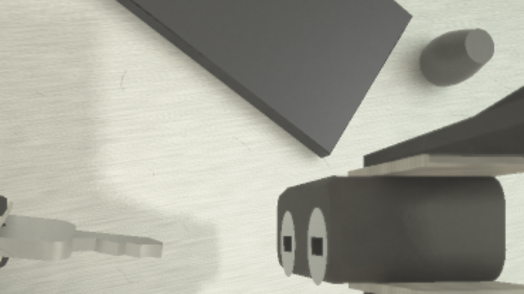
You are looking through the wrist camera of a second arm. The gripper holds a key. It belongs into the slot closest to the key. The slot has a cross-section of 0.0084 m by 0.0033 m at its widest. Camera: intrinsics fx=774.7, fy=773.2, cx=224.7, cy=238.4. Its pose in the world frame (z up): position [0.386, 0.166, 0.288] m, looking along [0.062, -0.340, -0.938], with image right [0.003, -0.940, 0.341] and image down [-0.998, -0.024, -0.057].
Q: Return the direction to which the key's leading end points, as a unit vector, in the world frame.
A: [-0.09, -0.97, 0.21]
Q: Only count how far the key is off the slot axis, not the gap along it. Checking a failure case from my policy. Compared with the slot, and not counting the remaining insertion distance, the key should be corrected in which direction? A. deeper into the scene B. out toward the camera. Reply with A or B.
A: B
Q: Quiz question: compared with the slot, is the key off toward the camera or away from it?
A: Away from it
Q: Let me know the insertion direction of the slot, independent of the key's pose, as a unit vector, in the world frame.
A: [0.02, -0.98, 0.22]
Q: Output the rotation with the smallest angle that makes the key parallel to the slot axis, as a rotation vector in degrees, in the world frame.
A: [0, 1, 6]
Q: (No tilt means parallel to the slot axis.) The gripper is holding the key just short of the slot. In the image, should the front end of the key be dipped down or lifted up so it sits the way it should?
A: up
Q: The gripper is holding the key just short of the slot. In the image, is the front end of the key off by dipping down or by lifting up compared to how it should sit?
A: down
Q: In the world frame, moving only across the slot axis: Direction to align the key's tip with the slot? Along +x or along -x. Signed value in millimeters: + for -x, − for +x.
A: -0.8
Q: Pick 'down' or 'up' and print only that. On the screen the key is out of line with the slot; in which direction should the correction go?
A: up
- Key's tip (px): [162, 249]
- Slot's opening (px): [287, 244]
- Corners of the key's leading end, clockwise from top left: [162, 242], [162, 244], [161, 257], [161, 254]
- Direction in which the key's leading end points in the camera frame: [0.99, 0.10, 0.13]
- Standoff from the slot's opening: 26.2 mm
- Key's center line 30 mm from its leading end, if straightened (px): [15, 251]
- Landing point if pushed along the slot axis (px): [284, 248]
